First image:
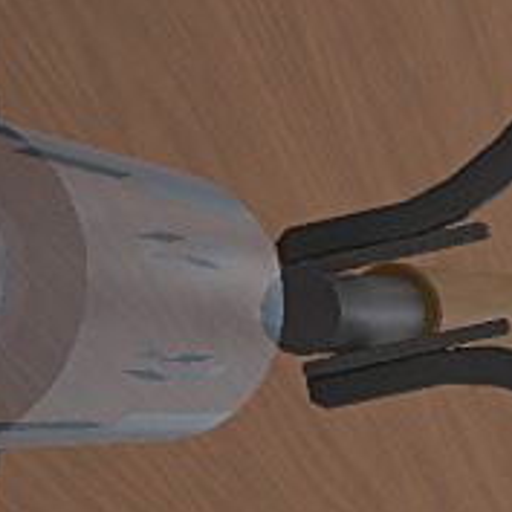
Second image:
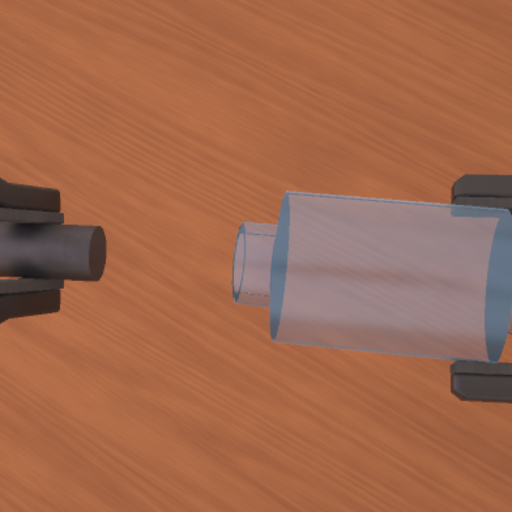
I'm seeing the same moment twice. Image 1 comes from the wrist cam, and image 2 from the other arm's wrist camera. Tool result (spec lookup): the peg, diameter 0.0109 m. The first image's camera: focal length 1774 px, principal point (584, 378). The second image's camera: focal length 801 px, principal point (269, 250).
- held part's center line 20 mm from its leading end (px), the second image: (343, 272)
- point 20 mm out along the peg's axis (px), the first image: (233, 311)
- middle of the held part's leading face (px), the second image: (239, 262)
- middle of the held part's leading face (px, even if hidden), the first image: (190, 310)
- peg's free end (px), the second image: (98, 253)
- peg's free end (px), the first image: (300, 312)
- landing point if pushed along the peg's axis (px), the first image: (286, 312)
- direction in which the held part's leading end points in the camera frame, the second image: [-0.99, -0.09, 0.11]
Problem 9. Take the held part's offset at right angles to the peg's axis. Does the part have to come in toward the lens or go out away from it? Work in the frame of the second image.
in
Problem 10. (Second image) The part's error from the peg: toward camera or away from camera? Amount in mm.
Away from camera, 1.8 mm.
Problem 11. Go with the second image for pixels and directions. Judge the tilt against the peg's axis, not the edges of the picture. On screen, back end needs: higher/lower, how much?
Higher, 2°
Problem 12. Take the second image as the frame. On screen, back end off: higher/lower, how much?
Lower, 2°
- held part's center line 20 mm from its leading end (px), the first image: (101, 299)
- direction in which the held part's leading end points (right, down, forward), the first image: [0.23, 0.02, 0.97]
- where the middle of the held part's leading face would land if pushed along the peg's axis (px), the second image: (100, 255)
